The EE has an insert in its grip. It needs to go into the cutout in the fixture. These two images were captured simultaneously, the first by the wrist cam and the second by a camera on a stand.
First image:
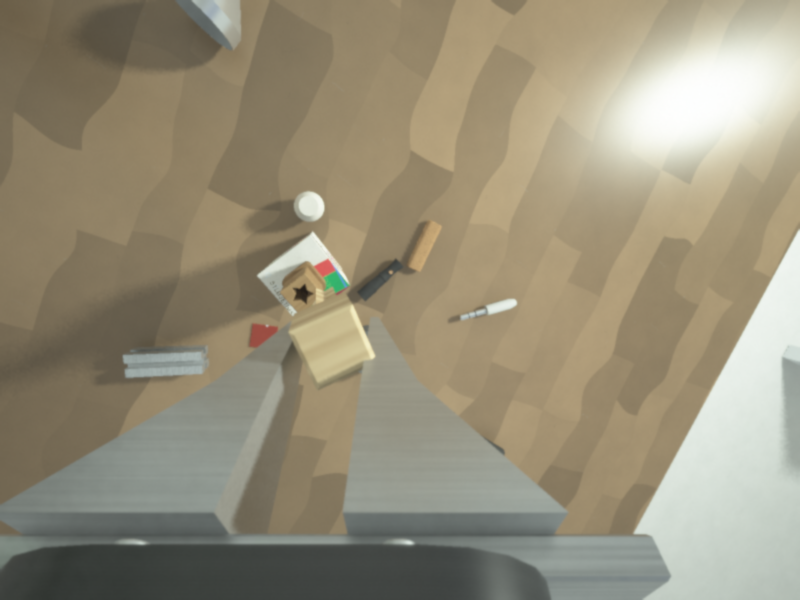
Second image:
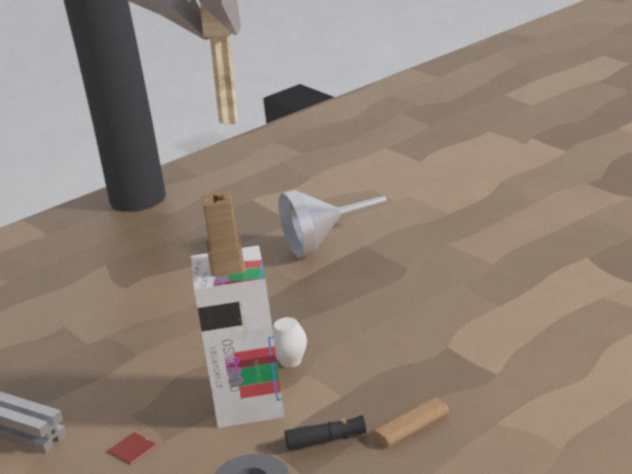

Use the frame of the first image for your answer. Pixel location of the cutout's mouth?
(301, 294)

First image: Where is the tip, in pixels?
(325, 298)

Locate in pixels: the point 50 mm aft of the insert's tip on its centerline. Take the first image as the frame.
(330, 324)

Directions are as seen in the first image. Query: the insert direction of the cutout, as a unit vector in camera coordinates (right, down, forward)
[-0.21, -0.20, 0.96]

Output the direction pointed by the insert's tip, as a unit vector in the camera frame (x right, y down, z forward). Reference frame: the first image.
[-0.22, -0.15, 0.96]

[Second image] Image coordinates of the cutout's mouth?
(216, 198)

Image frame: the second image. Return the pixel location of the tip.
(228, 122)

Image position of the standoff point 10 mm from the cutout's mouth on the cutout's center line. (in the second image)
(214, 183)

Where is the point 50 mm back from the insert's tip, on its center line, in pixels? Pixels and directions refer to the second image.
(219, 37)

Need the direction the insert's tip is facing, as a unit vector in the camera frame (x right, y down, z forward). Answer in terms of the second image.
[0.06, 0.90, 0.44]

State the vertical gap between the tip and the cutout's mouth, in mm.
47.3 mm

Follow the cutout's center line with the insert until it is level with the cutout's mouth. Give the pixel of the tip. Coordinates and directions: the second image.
(239, 196)

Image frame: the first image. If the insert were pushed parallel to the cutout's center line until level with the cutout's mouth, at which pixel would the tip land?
(323, 281)

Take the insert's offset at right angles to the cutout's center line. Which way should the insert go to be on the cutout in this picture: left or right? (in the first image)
left

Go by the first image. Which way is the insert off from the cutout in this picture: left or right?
right

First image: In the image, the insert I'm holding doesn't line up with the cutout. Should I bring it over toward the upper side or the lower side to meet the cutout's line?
lower

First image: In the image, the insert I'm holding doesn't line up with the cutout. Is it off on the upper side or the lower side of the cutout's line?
upper

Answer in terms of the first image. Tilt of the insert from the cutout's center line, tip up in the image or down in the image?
Down

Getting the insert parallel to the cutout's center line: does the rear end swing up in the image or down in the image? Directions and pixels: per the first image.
Down

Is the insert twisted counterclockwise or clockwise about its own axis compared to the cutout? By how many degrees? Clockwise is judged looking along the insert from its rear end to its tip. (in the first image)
Clockwise, 15 degrees

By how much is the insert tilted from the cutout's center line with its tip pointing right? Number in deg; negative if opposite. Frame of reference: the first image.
-1

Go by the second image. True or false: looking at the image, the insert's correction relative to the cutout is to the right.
False

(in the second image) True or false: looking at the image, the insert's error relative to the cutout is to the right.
True

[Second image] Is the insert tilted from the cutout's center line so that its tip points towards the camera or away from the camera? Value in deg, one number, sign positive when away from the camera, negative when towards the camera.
-2

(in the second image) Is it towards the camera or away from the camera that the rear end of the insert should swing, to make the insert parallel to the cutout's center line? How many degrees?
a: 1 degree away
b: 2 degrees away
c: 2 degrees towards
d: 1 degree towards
c
